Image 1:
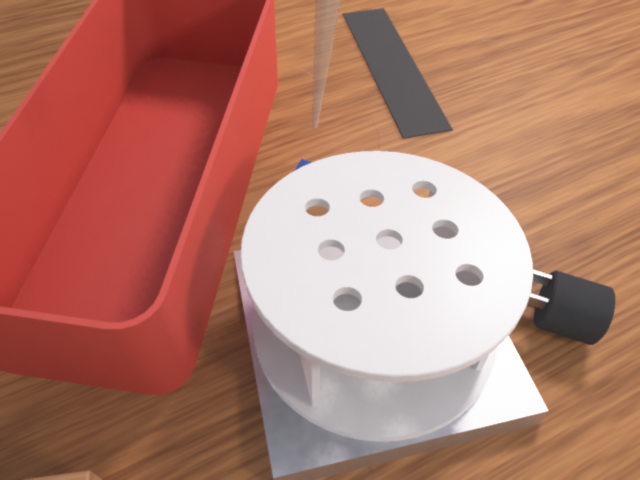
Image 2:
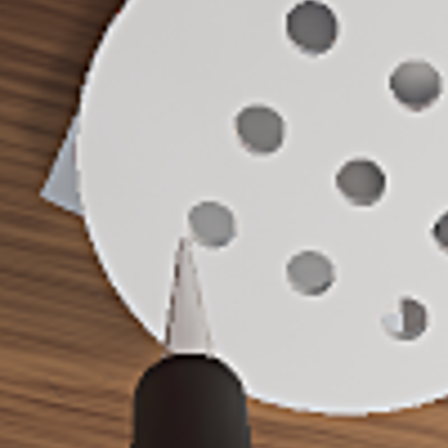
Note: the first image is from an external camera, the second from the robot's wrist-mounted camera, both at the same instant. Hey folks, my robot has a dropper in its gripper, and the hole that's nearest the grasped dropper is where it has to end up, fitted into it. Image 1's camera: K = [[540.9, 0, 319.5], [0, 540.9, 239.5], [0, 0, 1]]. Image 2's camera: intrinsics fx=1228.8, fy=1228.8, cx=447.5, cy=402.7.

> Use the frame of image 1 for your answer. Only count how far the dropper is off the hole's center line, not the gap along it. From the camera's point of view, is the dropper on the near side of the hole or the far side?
The near side.
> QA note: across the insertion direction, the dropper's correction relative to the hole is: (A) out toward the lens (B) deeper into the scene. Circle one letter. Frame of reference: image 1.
B
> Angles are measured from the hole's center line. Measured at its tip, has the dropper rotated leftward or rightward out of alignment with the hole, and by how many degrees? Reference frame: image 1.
Leftward, 5°
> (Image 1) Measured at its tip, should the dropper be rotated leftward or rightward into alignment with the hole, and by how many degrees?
Rightward, 5°
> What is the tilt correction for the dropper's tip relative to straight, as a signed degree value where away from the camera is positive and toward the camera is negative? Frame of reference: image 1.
+5°
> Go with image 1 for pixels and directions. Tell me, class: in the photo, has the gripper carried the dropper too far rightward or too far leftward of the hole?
It has carried it too far leftward.
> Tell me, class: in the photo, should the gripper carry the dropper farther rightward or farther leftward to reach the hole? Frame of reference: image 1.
It should carry it farther rightward.
